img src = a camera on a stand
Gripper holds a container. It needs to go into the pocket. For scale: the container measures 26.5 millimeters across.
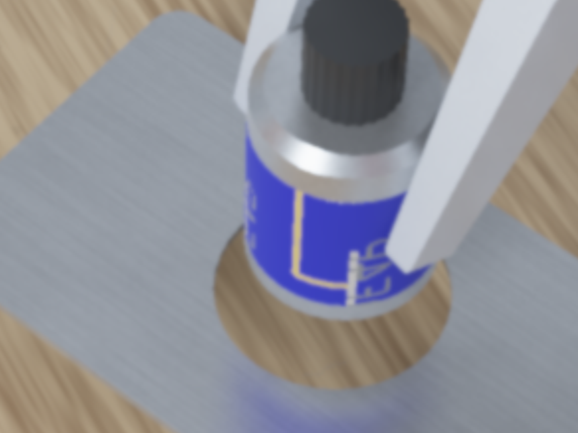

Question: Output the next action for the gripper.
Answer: It's lined up and straight, so push it straight in.
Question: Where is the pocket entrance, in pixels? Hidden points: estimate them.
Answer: (332, 288)
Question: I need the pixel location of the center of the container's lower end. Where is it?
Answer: (341, 247)
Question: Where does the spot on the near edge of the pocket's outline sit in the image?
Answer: (326, 388)
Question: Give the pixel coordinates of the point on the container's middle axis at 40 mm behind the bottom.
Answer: (353, 63)
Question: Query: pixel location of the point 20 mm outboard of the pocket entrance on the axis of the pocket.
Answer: (337, 203)
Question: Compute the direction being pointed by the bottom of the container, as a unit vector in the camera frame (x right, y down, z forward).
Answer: [0.02, 0.61, 0.79]
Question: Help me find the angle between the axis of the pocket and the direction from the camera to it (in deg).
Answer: 34.5 degrees
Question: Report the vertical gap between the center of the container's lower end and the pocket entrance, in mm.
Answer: 8.0 mm
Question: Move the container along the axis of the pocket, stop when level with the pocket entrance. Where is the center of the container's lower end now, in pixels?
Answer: (339, 280)
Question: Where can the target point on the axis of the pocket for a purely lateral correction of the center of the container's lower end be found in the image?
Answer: (334, 255)
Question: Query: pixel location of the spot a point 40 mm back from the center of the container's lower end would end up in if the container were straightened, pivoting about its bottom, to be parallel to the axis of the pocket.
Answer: (353, 63)
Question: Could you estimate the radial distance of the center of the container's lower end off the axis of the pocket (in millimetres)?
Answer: 1.6 mm
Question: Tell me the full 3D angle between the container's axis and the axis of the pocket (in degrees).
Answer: 0.0 degrees
